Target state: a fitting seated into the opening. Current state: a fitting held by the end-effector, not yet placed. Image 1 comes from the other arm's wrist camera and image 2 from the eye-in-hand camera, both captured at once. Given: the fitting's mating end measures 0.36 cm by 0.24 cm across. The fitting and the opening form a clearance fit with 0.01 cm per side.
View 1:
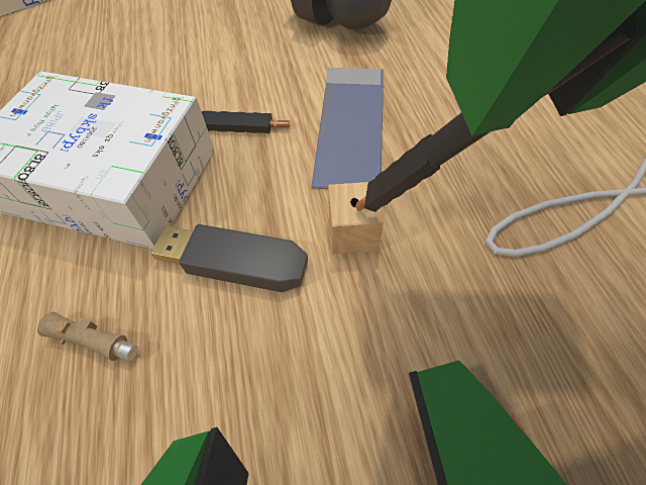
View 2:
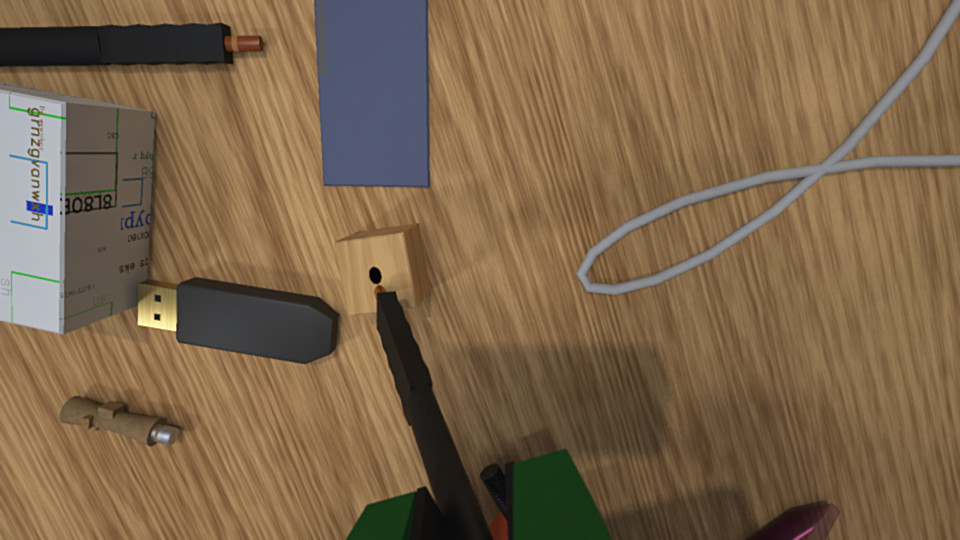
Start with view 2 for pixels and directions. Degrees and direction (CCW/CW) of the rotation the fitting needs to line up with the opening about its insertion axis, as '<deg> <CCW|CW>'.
11.8 CCW

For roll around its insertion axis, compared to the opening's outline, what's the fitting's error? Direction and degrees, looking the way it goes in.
Clockwise 11.8°

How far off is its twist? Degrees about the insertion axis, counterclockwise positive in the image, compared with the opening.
-11.8

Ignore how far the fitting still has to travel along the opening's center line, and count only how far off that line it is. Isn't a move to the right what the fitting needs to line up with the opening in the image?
No

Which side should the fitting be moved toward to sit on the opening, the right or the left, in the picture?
left

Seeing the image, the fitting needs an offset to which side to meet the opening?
The left

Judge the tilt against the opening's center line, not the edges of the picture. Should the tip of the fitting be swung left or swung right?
It should be swung right.

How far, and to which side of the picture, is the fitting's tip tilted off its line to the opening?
24.4° to the left

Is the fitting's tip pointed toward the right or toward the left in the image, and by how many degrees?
Toward the left, 24.4°

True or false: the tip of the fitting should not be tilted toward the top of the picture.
True

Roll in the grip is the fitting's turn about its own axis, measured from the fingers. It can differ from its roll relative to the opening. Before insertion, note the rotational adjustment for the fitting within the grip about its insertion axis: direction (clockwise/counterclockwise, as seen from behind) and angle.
Counterclockwise, 26.9°

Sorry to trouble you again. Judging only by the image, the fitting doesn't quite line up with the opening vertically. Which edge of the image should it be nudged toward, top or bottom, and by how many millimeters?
Top, 3 mm

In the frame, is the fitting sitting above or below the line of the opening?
Below

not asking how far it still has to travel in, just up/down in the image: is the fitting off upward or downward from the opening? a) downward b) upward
a
